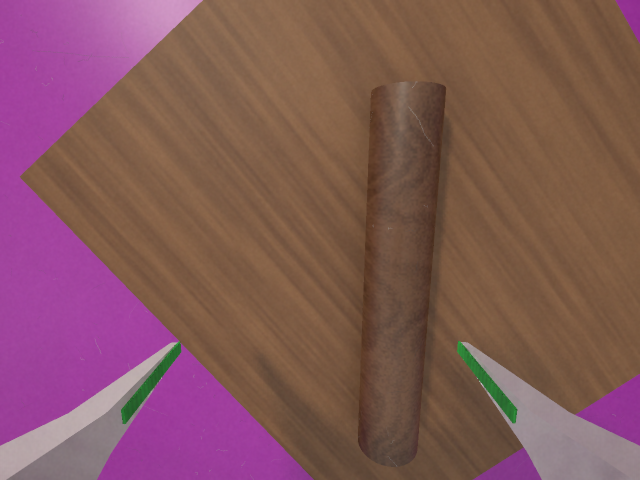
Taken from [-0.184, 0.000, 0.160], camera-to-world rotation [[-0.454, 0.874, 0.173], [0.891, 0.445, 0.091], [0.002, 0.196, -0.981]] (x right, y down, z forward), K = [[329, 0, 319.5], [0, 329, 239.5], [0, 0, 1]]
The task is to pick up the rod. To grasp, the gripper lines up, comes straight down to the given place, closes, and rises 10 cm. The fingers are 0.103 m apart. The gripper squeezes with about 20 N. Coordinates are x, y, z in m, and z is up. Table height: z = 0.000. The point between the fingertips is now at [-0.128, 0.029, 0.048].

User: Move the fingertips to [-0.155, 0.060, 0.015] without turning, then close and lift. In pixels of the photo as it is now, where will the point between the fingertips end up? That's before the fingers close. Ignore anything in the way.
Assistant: [404, 290]

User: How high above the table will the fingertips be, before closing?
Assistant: 0.015 m

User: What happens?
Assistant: It's held firmly, and lifts cleanly.

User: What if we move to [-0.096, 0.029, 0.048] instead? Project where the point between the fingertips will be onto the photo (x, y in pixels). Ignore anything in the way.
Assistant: [281, 414]
